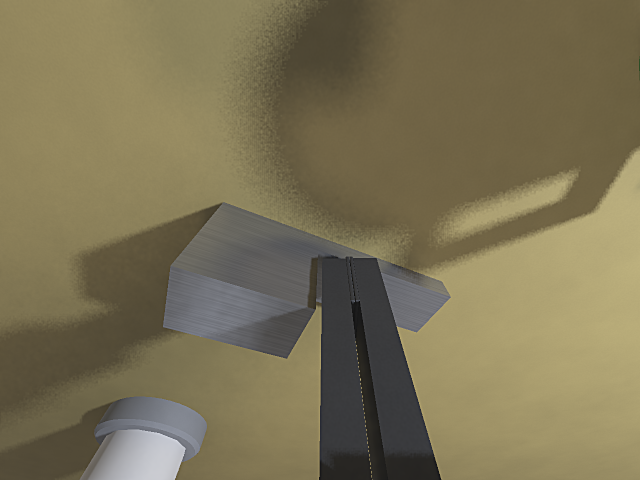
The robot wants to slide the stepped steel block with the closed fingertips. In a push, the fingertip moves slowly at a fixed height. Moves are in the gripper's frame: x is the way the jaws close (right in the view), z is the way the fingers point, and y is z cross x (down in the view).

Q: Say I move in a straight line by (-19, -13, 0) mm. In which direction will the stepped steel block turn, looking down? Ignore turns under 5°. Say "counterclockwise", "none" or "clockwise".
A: counterclockwise
